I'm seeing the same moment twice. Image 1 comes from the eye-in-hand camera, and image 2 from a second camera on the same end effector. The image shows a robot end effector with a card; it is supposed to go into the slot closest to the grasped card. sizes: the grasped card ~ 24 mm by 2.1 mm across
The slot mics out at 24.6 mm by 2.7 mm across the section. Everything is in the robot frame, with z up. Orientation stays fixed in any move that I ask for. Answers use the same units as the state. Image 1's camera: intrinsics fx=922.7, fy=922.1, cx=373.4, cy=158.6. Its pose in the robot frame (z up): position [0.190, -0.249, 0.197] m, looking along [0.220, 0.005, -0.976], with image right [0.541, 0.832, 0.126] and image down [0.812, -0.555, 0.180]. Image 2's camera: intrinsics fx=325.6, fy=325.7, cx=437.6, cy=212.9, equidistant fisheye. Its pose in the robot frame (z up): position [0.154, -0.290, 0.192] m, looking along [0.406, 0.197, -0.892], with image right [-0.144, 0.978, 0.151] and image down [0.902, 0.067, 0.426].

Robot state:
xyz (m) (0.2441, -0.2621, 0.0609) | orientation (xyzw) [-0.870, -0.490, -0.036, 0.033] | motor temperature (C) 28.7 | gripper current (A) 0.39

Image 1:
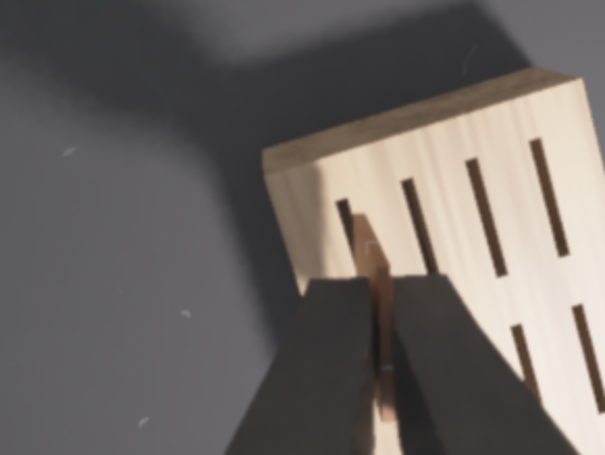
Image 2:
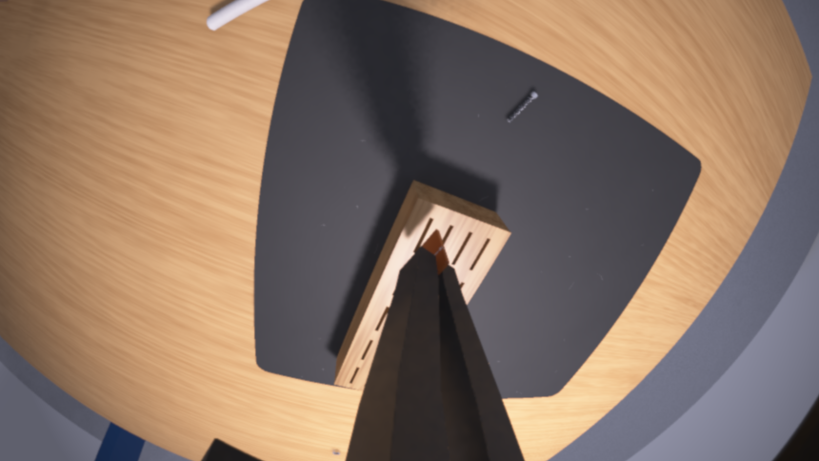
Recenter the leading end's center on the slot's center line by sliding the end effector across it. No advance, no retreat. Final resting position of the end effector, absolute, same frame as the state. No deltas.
(0.2443, -0.2612, 0.0609)

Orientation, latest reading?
[-0.870, -0.490, -0.036, 0.033]

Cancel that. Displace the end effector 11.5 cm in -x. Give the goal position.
(0.1291, -0.2621, 0.0609)
